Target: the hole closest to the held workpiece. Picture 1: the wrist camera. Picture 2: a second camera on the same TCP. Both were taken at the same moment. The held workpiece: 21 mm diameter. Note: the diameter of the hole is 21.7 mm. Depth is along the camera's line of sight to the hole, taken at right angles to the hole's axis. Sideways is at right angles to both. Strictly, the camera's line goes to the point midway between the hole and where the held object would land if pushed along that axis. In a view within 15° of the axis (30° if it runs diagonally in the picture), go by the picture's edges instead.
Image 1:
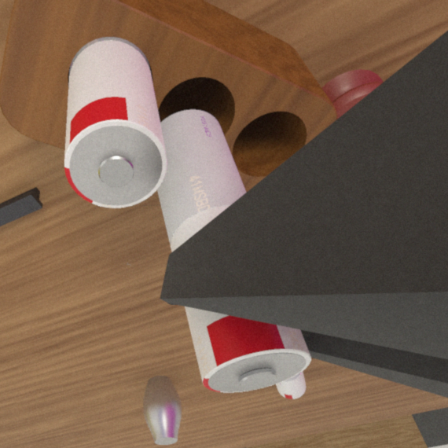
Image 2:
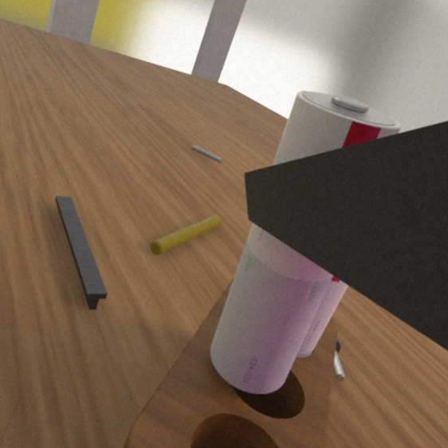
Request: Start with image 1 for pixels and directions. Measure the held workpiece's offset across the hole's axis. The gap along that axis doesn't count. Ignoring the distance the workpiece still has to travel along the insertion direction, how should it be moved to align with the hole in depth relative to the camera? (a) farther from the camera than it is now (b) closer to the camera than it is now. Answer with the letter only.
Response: b
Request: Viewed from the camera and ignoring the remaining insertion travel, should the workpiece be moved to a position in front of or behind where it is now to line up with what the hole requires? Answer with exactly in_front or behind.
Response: in_front
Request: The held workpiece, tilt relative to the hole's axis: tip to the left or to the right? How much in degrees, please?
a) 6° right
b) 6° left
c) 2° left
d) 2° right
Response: c
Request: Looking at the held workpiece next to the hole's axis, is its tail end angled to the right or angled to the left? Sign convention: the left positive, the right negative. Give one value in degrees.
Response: -2
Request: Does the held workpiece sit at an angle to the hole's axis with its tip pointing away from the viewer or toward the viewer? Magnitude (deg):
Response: 6° toward
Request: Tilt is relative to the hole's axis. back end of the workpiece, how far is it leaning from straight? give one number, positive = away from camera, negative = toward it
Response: +6°
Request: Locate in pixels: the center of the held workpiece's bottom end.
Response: x=184, y=142
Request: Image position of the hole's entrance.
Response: x=195, y=117
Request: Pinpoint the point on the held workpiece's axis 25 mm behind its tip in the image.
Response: x=204, y=206
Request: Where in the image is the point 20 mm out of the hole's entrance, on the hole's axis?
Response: x=208, y=160
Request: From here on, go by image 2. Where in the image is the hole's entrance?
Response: x=266, y=381
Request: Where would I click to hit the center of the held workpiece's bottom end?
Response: x=248, y=359
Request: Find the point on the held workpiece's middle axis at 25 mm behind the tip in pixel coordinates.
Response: x=277, y=285
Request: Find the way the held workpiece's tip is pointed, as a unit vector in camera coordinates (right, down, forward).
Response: [-0.25, 0.88, 0.41]
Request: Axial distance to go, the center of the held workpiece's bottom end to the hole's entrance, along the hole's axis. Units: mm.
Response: 3.0 mm
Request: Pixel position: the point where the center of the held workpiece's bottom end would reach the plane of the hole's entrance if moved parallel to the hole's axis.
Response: x=244, y=368
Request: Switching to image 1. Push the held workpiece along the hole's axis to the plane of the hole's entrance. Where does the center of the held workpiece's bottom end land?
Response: x=183, y=136
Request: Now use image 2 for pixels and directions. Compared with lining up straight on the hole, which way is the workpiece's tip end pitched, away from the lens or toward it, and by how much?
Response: Away from the lens, 6°
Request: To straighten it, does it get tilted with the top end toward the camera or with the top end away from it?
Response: Top away
